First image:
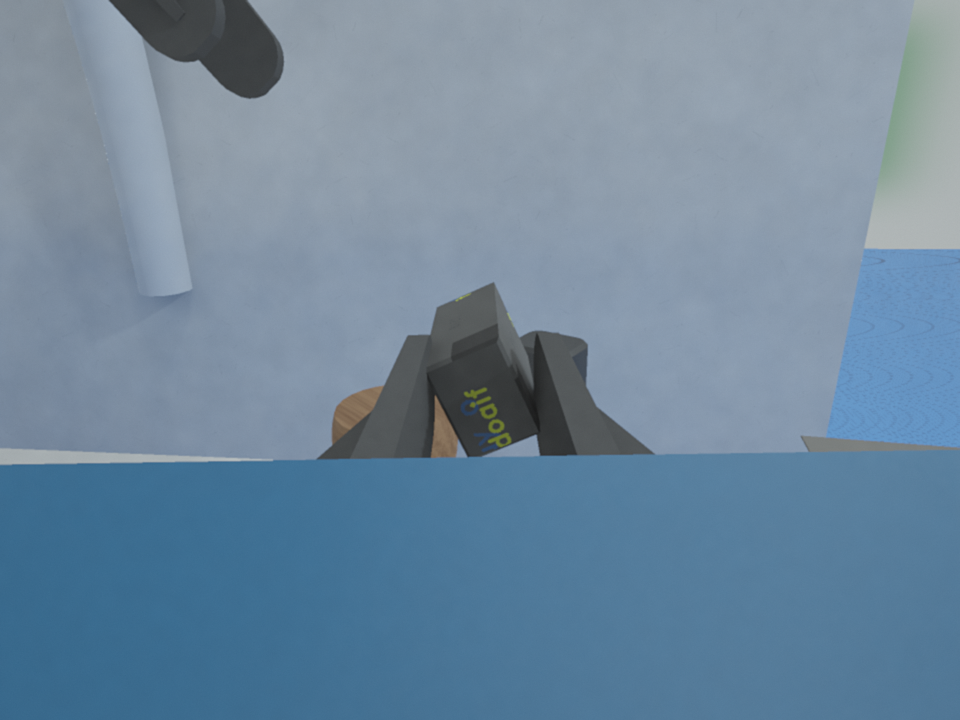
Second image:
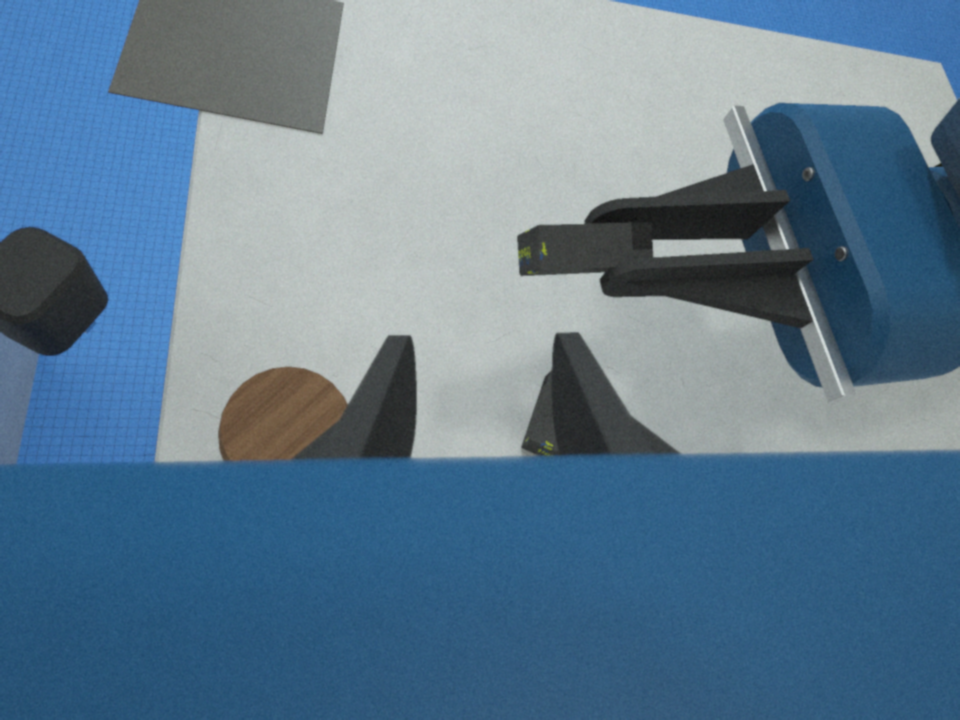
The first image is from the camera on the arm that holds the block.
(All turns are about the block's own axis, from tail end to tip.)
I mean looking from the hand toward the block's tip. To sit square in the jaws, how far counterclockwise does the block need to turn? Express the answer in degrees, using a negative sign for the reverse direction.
-23.4
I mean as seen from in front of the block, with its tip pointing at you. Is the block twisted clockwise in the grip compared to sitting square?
Yes
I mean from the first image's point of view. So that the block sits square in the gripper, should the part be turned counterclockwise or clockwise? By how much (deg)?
23.4° clockwise
